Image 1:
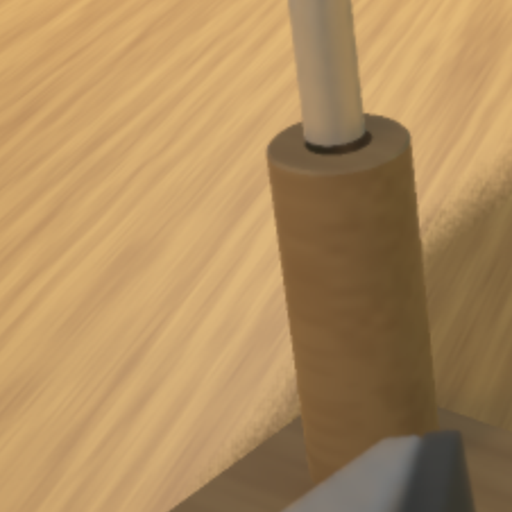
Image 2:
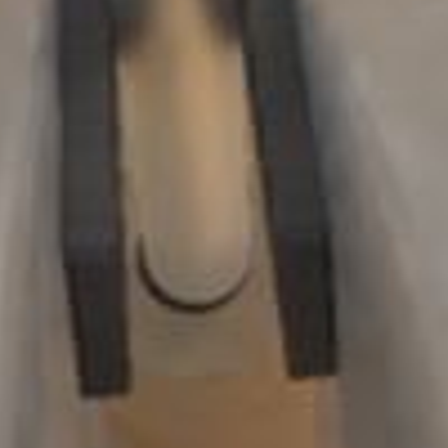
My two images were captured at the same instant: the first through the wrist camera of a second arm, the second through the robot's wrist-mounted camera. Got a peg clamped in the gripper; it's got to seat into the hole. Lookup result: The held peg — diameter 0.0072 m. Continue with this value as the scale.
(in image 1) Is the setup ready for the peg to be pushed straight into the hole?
Yes. It's lined up and straight, so guide it straight in.
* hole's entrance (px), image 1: [338, 140]
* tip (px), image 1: [334, 132]
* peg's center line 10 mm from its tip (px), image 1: [325, 55]
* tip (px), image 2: [197, 251]
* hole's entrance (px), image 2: [193, 256]
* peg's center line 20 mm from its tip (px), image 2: [185, 120]
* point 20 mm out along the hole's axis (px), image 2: [180, 126]
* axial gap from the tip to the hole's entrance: 1 mm
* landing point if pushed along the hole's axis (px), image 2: [198, 257]
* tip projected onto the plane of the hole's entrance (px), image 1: [335, 140]

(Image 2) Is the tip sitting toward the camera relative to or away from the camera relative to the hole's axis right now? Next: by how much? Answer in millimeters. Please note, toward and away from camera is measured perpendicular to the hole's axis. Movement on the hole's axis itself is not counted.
0 mm
